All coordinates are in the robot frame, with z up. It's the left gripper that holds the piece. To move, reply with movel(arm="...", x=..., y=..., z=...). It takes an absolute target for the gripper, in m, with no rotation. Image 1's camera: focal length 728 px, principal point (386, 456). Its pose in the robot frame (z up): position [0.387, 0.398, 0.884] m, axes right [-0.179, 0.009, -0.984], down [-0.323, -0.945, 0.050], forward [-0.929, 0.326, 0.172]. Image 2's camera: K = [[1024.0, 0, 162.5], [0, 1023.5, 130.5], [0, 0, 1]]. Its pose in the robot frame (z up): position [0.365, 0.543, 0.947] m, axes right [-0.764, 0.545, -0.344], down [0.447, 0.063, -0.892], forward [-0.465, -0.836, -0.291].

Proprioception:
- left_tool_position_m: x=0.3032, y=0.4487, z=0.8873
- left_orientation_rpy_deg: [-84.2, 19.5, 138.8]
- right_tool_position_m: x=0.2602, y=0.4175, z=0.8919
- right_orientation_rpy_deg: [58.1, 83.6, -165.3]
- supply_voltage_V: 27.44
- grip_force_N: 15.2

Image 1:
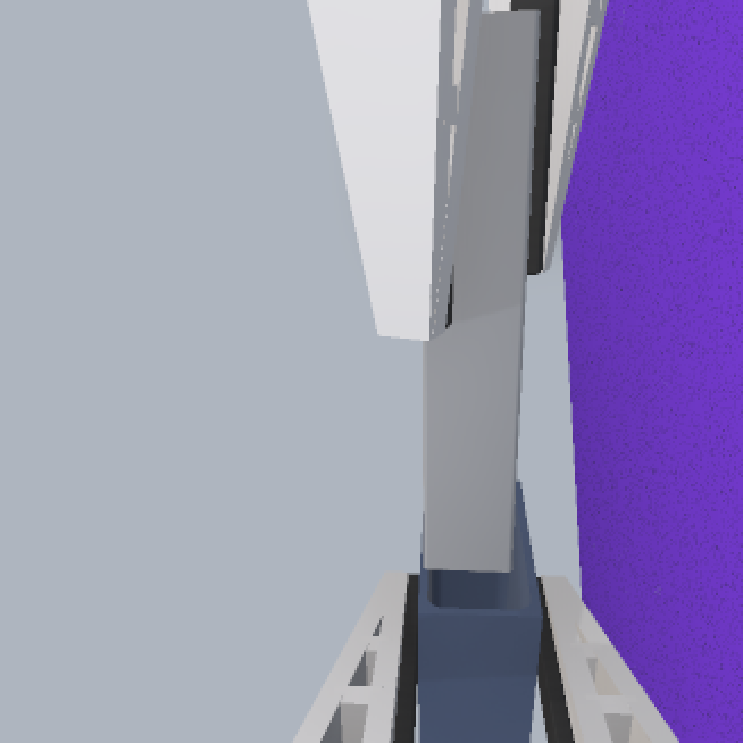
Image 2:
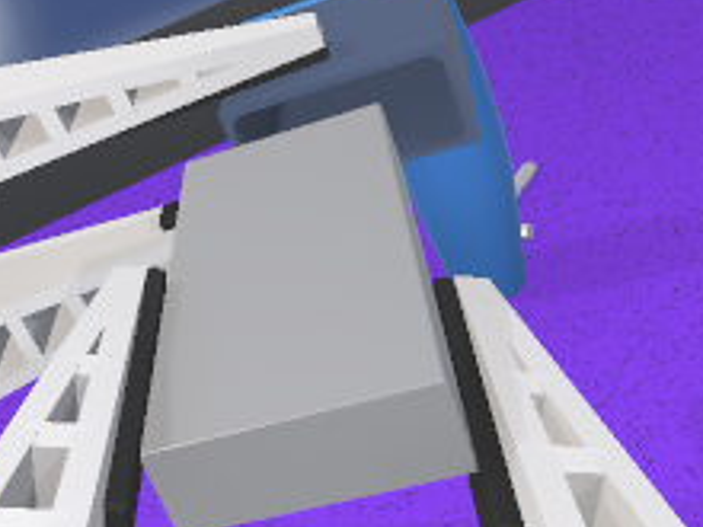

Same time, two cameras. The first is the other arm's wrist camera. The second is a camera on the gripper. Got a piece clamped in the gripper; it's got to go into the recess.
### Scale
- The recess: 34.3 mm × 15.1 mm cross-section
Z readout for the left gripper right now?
0.8873 m
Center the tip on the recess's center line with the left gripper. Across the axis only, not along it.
movel(arm="left", x=0.2979, y=0.4546, z=0.8862)
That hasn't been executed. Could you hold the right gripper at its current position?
movel(arm="right", x=0.2602, y=0.4175, z=0.8919)
